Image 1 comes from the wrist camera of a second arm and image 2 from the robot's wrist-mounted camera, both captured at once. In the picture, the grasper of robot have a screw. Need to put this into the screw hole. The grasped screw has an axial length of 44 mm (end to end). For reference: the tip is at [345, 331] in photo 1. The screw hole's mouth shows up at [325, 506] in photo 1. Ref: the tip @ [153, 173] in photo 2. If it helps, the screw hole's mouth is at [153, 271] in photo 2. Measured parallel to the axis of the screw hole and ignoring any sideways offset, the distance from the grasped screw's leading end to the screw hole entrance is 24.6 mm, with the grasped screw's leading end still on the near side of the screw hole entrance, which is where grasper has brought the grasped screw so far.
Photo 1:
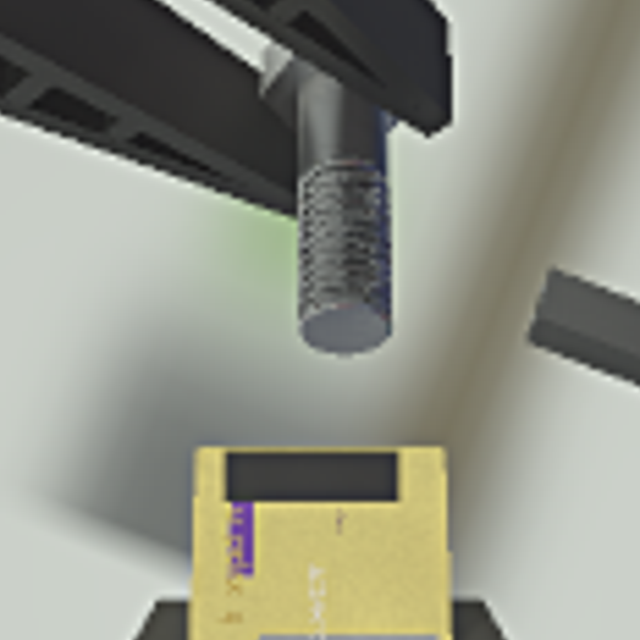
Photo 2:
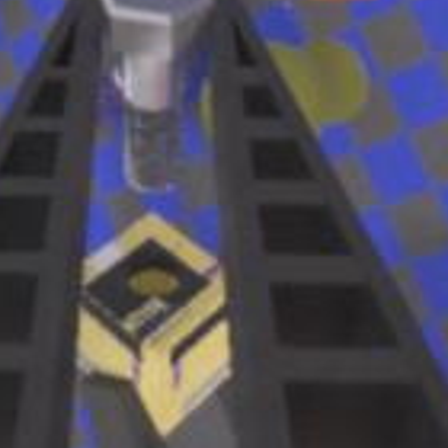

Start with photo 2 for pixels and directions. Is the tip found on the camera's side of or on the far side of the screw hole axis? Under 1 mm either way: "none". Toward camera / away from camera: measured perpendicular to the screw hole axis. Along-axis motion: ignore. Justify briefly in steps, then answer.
Photo 2: tip at [153, 173], screw hole at [153, 271]
Photo 1: tip at [345, 331], screw hole at [325, 506]
Let g be the gap along the axis, d the offset away from photo 2's camera, and s the offset to the right in photo 2
s ≈ -0.1 mm
In photo 2 it looks 18.8 mm out along the axis: 0.66 g + 0.75 d = 18.8
In photo 1 it looks 21.1 mm out along the axis: 0.9 g - 0.3 d + 0.3 s = 21.1
Solving: g = 24.6 mm, d = 3.4 mm
Answer: Far side
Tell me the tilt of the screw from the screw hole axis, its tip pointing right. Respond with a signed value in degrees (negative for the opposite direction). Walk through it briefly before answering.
Tip at [153, 173]
30 mm back along its center line: [154, 51]
If it were straight, that would be at [154, 51]
The difference has a component of 0.0 px right
At about 5.43 px/mm, that's 0.0 / 5.43 = 0.0 mm
Its rear end leans asin(0.0 / 30) = 0° that way
Answer: 0
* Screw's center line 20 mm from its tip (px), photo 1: [344, 195]
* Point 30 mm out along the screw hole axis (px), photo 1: [325, 282]
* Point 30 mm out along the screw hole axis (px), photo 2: [154, 164]
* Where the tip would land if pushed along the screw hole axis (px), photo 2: [153, 259]
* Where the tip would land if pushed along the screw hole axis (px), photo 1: [346, 515]
